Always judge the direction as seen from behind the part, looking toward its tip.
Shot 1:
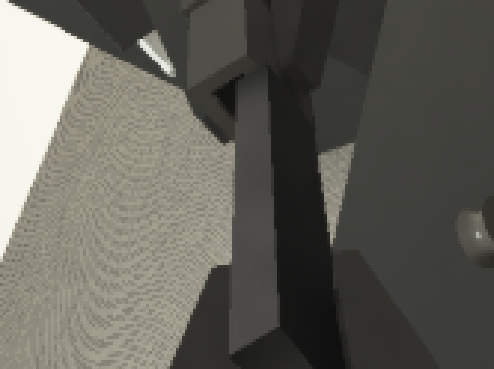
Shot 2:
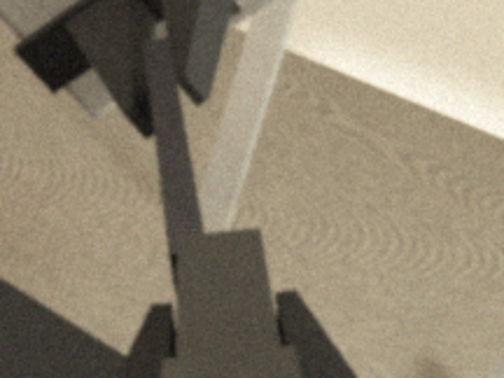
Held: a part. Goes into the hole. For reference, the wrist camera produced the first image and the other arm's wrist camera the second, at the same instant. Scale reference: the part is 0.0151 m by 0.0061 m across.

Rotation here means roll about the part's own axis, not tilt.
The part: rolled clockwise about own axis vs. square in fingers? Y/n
No
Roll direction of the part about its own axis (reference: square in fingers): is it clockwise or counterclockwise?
Counterclockwise
